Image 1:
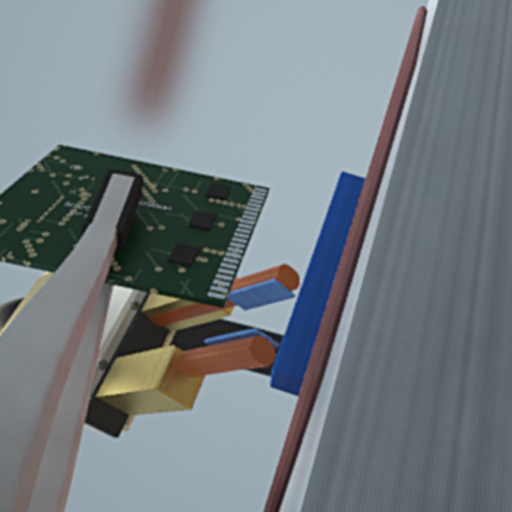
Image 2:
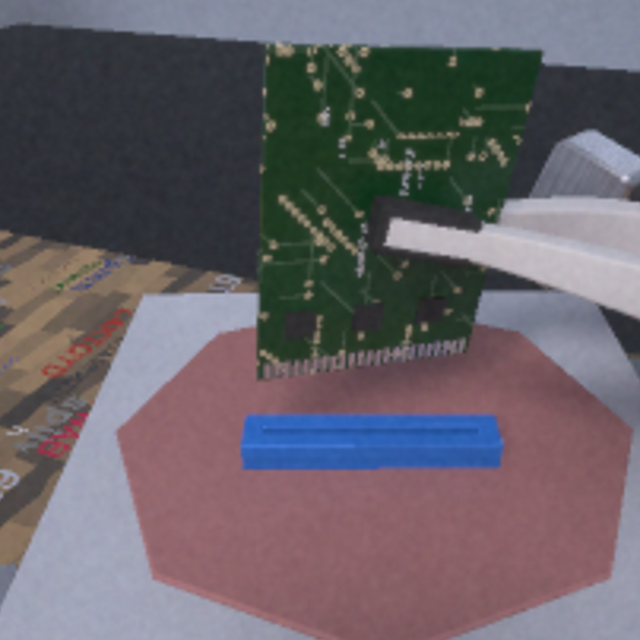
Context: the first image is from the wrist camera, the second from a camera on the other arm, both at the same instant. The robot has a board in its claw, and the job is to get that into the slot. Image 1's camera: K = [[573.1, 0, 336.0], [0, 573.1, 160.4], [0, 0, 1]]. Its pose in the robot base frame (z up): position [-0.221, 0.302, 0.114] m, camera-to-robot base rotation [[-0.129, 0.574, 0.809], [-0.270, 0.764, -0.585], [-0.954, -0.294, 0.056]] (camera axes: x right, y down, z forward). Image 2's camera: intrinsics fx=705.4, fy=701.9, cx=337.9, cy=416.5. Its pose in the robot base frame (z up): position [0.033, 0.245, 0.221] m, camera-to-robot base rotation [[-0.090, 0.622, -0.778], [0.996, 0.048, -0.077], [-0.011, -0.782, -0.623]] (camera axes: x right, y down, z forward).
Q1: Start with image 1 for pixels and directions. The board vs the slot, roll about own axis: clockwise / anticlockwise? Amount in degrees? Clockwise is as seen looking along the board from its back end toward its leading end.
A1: anticlockwise, 20°
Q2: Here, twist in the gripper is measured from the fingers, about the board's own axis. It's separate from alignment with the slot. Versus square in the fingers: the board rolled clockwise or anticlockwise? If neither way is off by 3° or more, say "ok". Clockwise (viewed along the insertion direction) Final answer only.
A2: anticlockwise
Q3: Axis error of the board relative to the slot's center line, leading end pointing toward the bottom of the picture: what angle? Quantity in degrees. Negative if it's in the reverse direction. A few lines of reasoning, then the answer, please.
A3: Leading end at (250, 239)
50 mm back along its center line: (54, 198)
If it were straight, that would be at (64, 180)
The difference has a component of 20.6 px toward the bottom of the picture
At about 4.06 px/mm, that's 20.6 / 4.06 = 5.1 mm
Its back end leans asin(5.1 / 50) = 6° that way, so its leading end points toward the top of the picture
Final answer: -6
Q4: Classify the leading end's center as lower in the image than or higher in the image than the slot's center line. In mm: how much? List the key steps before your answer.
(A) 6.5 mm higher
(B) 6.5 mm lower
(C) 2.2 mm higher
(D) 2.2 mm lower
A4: Leading end at (250, 239), slot at (308, 267)
Gap along the axis ≈ 16.0 mm
Pushed straight in, it lands at (311, 258)
Its miss has a component of 9.2 px toward the top of the picture
Scale that way ≈ 4.09 px/mm
Offset = 9.2 / 4.09 = 2.2 mm
Final answer: C
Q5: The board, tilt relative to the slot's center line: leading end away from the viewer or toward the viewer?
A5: away
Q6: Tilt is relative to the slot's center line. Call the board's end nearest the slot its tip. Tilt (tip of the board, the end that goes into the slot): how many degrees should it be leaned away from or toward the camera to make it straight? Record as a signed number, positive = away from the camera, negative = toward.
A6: -2°
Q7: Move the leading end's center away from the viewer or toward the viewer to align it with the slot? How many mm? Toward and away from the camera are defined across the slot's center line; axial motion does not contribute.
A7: away, 1.5 mm
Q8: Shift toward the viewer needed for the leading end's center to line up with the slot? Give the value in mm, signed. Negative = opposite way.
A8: -1.5
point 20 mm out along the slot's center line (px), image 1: (232, 243)
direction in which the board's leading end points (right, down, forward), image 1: [0.98, 0.20, 0.00]
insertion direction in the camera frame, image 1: [0.95, 0.29, -0.06]
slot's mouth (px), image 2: (370, 429)
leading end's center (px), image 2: (366, 364)
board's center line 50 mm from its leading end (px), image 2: (401, 122)
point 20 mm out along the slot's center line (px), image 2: (372, 354)
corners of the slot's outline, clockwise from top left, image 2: (263, 426), (478, 425), (479, 431), (262, 432)
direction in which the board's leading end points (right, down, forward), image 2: [-0.09, 0.76, 0.64]
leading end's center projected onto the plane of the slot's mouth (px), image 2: (365, 422)
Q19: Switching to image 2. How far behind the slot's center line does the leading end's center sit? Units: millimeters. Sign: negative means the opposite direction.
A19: 2.3
